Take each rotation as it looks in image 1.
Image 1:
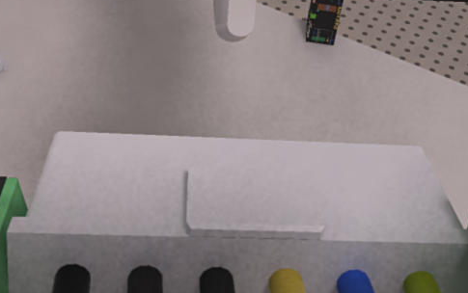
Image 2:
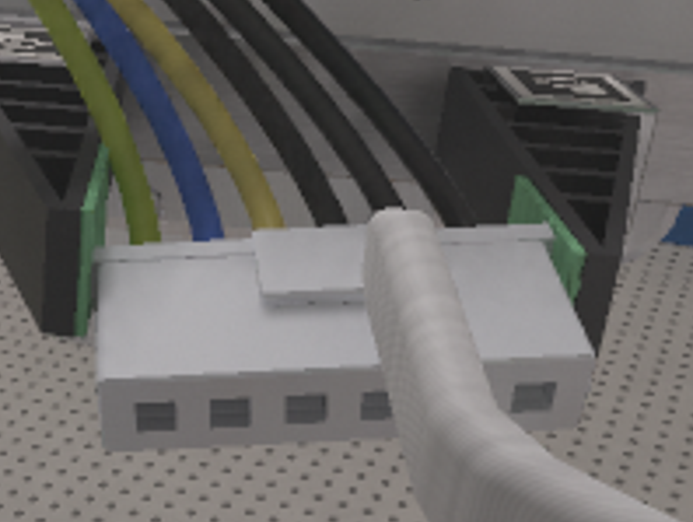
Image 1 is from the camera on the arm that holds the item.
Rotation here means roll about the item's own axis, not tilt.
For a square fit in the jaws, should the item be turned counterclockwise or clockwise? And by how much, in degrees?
counterclockwise, 6°
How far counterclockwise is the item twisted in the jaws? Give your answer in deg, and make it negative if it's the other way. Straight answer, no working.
-6
